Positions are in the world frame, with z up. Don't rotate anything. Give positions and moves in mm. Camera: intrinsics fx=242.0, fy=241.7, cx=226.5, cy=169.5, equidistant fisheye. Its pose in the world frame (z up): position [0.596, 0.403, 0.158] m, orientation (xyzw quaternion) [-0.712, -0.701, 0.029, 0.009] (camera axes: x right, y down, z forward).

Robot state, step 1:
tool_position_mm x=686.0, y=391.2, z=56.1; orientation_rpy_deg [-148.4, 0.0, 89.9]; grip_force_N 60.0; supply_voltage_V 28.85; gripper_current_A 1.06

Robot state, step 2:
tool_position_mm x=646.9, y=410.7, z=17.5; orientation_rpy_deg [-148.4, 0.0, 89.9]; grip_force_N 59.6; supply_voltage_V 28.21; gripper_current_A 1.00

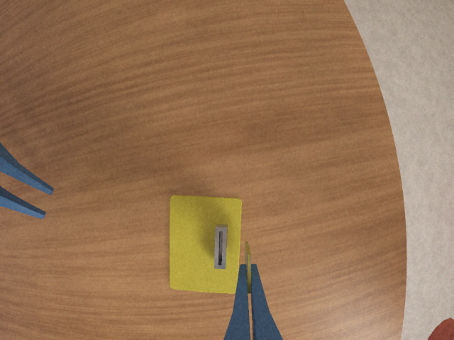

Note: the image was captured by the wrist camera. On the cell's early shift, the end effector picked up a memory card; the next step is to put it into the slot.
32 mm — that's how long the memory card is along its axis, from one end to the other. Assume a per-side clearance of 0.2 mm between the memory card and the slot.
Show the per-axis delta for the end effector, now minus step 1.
x=-39.1, y=19.5, z=-38.6
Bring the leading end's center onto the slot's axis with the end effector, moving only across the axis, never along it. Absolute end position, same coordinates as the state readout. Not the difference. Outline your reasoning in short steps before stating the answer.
Now at x=646.9, y=410.7, z=17.5
Move by x=-6.8, y=-17.4, z=0.0
x: 646.9 - 6.8 = 640.1
y: 410.7 - 17.4 = 393.3
z: 17.5 + 0.0 = 17.5
Answer: x=640.1, y=393.3, z=17.5
